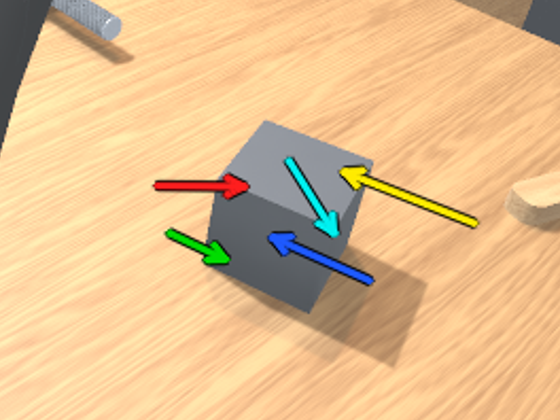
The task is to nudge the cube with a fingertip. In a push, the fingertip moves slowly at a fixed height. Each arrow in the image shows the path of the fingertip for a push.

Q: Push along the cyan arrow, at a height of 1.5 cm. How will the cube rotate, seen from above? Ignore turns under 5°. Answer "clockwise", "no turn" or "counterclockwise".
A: clockwise
